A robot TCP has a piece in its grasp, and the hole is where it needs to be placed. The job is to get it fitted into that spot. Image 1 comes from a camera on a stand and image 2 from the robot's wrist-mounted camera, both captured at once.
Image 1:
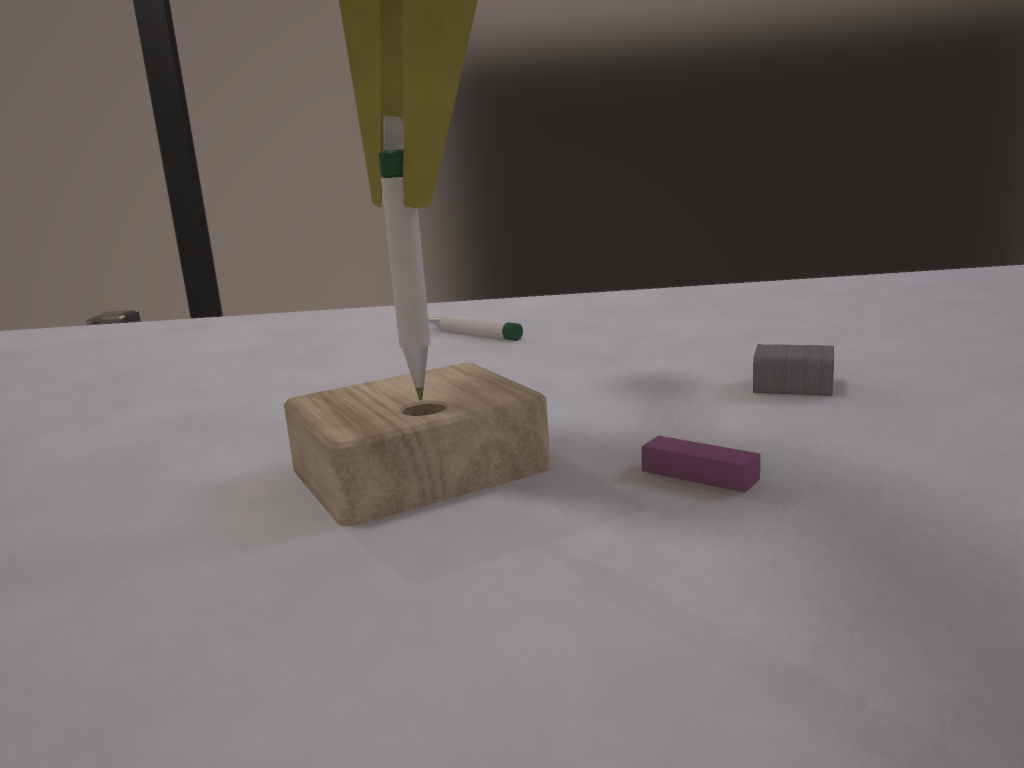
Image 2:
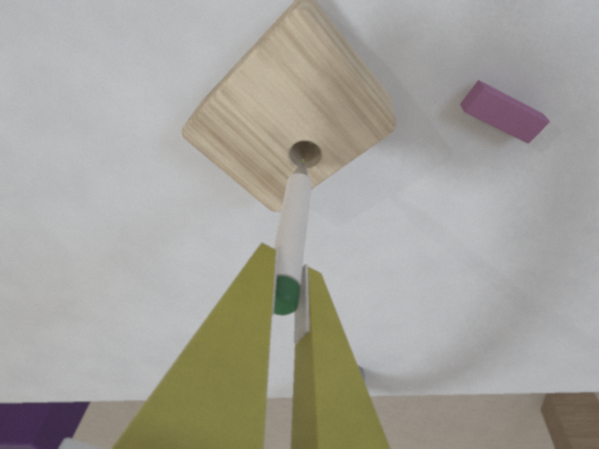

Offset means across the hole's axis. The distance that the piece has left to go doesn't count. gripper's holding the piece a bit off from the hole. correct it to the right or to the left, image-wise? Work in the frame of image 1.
to the right
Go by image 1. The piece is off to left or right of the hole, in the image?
Left
